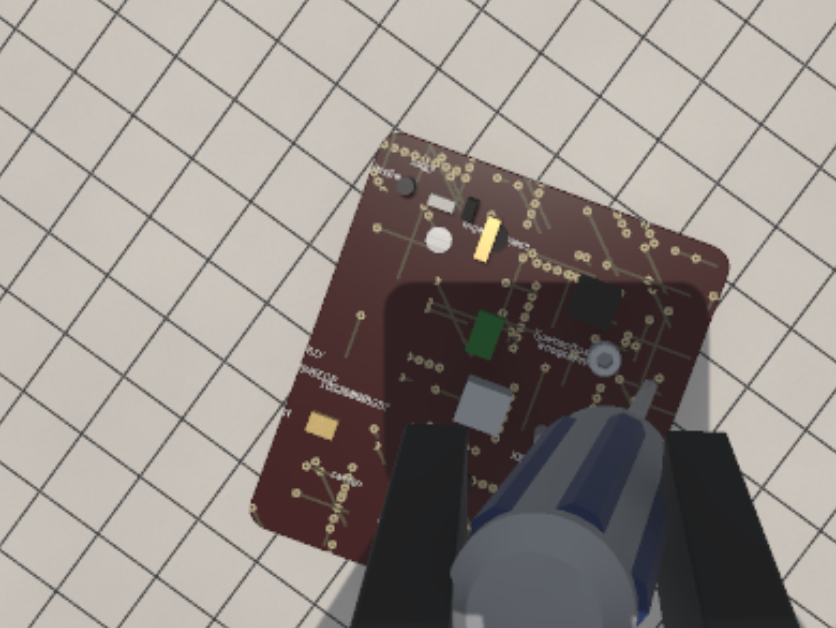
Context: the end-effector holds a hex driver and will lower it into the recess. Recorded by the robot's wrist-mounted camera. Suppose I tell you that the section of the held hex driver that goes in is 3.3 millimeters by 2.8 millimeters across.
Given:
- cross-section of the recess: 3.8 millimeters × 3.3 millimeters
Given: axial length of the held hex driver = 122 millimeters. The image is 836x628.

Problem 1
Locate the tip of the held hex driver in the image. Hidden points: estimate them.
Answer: x=649, y=386

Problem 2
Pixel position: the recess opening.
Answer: x=604, y=360

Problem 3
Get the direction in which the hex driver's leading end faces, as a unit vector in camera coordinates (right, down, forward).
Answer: [0.20, -0.01, 0.98]

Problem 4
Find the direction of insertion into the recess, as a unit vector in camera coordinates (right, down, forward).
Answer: [0.01, -0.03, 1.00]

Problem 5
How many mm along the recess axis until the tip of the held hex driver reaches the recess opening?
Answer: Unclear from nearly end-on: probably 4 to 29 mm. A side view would settle it.

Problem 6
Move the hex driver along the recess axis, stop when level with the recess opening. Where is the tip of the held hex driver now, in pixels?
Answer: x=645, y=377

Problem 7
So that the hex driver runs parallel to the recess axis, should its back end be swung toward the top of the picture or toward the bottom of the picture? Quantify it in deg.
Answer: 1° down

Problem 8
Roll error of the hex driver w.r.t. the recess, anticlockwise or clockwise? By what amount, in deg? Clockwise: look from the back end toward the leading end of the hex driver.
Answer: Can't tell exactly from this view: somewhere between 8° anticlockwise and 41° anticlockwise. A closer look or another angle would help.

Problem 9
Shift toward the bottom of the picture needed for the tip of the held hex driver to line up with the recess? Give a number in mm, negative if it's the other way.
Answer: -3.6

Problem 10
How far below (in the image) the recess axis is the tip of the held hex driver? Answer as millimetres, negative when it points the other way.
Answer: +3.6

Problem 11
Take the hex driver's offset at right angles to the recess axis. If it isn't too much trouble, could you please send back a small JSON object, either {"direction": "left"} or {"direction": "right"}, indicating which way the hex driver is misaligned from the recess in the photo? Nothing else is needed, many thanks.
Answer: {"direction": "right"}
